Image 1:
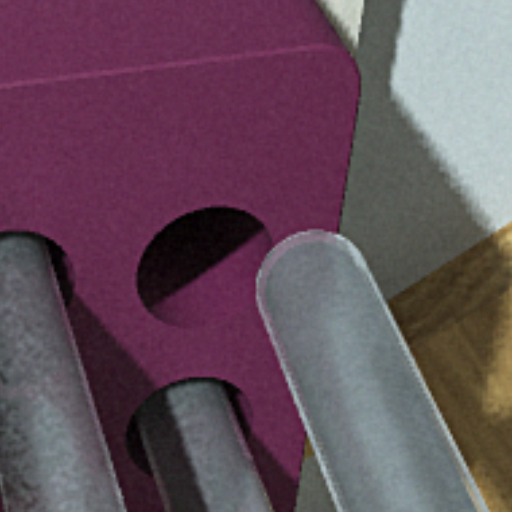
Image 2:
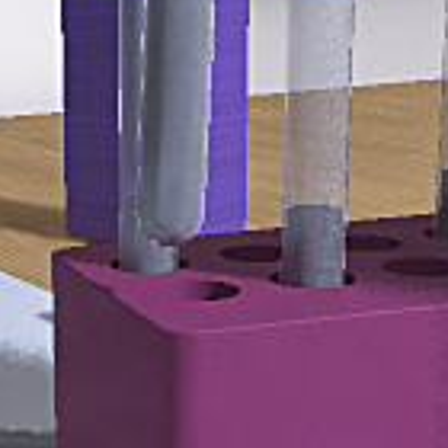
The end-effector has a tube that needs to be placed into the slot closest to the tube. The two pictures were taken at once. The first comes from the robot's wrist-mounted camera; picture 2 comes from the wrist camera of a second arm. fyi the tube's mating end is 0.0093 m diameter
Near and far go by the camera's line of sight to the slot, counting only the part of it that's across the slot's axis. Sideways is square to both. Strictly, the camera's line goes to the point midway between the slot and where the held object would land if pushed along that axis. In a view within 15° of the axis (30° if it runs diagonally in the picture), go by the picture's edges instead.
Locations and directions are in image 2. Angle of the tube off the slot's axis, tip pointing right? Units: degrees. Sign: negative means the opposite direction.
-2
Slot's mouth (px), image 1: [204, 268]
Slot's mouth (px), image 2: [196, 290]
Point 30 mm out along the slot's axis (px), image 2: [197, 81]
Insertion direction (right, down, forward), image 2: [0.04, 0.96, 0.29]
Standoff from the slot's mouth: 8 mm
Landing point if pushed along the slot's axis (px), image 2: [169, 302]
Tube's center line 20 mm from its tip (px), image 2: [175, 100]
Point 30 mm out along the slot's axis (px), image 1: [284, 456]
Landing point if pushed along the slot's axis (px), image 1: [277, 214]
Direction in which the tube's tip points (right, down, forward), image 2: [-0.01, 0.96, 0.29]
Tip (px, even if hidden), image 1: [299, 259]

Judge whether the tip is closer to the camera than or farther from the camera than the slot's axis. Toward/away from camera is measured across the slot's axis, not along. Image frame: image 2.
Closer

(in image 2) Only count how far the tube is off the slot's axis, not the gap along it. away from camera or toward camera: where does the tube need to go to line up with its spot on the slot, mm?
away from camera, 7 mm
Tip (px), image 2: [169, 245]

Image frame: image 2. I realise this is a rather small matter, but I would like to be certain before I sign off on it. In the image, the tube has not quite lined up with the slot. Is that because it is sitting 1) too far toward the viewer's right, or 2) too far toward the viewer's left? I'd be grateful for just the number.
2

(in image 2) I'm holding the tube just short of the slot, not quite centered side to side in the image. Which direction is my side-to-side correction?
Rightward.
